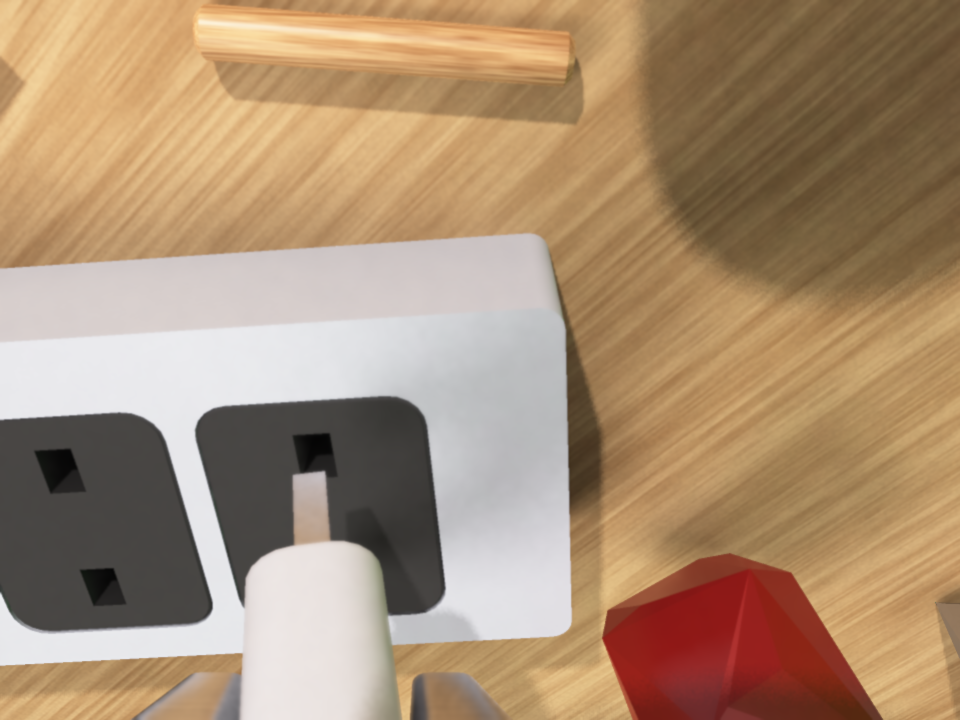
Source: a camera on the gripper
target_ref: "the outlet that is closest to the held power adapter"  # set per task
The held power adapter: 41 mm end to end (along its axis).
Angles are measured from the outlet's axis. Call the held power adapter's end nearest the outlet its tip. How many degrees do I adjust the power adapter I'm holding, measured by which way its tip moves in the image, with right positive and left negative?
11°
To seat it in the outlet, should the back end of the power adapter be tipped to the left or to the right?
left
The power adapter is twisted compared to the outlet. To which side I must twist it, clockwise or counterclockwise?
Counterclockwise
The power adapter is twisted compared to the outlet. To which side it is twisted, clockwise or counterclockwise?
Clockwise
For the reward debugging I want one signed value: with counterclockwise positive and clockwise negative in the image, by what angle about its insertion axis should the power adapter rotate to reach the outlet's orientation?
4°
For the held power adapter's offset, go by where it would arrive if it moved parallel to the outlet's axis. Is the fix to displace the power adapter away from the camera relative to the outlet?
Yes
